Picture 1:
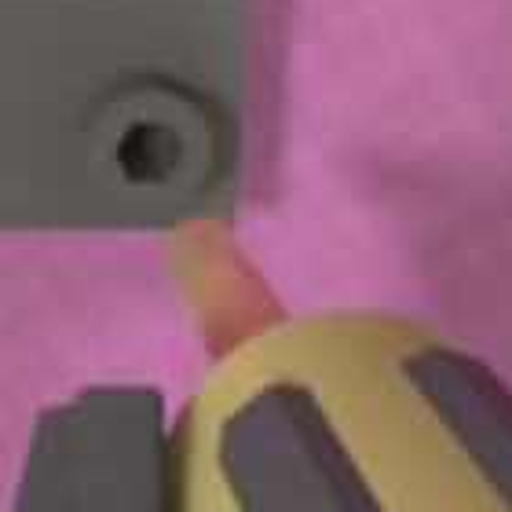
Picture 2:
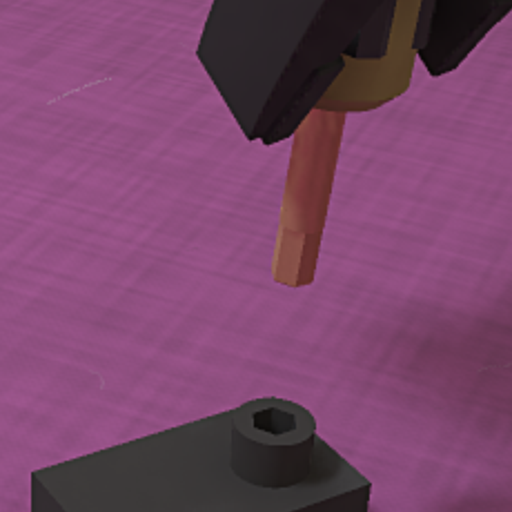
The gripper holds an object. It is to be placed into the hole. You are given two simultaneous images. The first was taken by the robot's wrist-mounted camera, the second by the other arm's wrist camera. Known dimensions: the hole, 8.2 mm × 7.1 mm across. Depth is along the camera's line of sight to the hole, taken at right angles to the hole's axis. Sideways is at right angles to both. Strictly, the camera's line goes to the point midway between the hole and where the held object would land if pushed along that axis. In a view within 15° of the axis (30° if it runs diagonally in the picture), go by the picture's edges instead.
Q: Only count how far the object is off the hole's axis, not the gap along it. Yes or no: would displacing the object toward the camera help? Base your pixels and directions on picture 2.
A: Yes

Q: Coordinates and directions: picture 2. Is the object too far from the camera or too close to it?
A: Too far from the camera, by 0.9 mm.

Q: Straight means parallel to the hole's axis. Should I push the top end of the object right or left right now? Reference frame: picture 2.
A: Left

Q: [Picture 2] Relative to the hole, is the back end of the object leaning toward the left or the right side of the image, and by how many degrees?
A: Toward the right side, 3.7 degrees

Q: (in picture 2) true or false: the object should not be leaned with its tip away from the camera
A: false

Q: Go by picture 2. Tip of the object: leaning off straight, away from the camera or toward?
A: Toward

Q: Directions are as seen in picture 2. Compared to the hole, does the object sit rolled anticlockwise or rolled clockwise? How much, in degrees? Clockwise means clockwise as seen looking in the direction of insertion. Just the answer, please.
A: 3.2 degrees anticlockwise
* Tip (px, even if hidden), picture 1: (198, 249)
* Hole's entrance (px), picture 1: (149, 152)
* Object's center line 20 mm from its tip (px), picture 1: (262, 359)
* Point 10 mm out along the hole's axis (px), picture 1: (163, 185)
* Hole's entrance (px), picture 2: (274, 421)
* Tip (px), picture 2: (291, 278)
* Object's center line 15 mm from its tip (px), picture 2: (307, 193)
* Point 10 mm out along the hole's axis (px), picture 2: (280, 371)
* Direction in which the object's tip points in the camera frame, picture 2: [-0.12, 0.86, 0.49]
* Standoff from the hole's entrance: 27.3 mm
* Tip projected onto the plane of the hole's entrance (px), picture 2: (275, 418)
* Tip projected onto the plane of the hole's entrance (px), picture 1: (155, 147)

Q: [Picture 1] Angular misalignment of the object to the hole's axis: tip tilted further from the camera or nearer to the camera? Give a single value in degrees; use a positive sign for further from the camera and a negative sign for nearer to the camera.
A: -2.4

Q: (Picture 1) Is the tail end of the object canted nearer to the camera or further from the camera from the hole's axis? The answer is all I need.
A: Further
